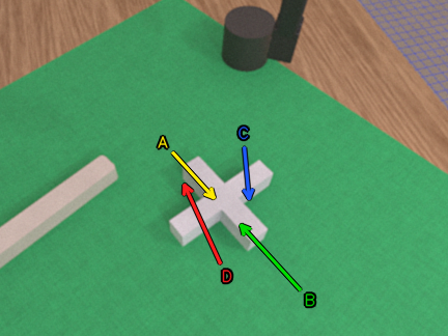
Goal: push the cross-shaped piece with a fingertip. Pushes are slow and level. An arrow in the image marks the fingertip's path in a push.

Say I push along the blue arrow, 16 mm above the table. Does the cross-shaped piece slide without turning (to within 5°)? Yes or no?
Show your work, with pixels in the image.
The push goes from (244, 147) to (249, 198).
In the image, it goes mostly down.
The center of mass is at (222, 202).
The push's line passes right of the center of mass.
Pushing down, right of the center of mass, turns it clockwise.
Answer: No
